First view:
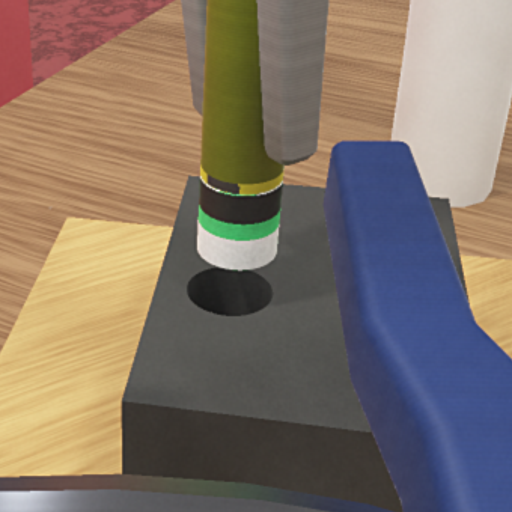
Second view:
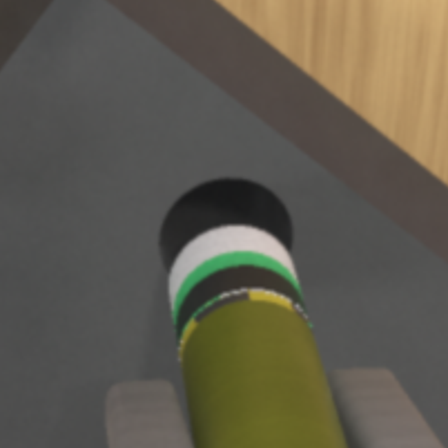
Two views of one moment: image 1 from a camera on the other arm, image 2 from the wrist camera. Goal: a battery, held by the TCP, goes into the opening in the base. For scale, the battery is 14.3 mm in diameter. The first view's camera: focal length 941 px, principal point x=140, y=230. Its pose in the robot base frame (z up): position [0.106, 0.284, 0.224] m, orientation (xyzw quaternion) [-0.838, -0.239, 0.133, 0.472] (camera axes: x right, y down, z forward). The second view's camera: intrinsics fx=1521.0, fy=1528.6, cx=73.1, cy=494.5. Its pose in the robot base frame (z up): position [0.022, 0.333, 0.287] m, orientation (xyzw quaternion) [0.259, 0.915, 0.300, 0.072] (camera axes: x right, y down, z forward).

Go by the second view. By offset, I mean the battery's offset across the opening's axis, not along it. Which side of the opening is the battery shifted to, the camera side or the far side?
The far side, 0.7 mm.

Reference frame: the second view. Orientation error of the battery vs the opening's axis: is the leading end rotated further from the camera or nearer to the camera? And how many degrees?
0°

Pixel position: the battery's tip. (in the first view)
x=236, y=249

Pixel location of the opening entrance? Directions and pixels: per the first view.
x=229, y=290

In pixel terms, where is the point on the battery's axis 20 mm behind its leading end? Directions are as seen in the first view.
x=243, y=150

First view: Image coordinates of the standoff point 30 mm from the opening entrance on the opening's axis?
x=238, y=144

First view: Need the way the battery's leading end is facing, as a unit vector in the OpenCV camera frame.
[0.00, 0.85, 0.52]

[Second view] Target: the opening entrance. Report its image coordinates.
x=225, y=240

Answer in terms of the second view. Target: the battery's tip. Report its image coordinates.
x=231, y=281

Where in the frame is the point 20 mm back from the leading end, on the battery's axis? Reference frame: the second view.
x=252, y=373

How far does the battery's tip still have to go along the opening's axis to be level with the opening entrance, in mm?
8.9 mm

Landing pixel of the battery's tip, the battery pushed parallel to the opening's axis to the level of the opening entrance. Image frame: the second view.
x=223, y=246

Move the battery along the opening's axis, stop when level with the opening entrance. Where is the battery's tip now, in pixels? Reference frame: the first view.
x=234, y=290
